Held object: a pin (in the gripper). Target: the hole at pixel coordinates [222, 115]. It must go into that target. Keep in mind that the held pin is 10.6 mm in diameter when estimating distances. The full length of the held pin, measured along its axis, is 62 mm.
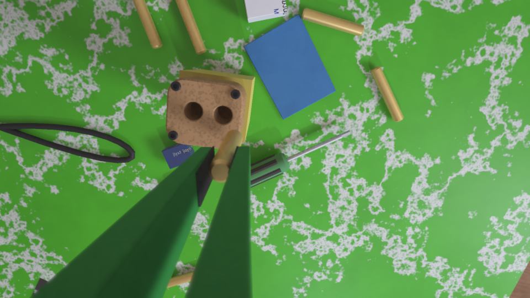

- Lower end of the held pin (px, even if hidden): (234, 137)
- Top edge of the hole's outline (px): (222, 105)
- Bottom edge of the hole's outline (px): (223, 124)
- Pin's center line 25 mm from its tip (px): (230, 148)
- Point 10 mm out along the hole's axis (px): (220, 117)
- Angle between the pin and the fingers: 0.5°
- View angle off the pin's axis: 14.6°
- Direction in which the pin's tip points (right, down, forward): [-0.01, -0.27, 0.96]
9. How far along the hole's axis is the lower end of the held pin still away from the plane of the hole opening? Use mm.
Unclear from nearly end-on: probably 0 to 16 mm. A side view would settle it.
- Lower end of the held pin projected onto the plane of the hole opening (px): (235, 135)
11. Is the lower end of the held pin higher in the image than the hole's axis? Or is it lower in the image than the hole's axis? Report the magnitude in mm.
13 mm lower
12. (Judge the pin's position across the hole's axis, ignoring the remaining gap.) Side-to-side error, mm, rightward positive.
7 mm
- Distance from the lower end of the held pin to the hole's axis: 15 mm
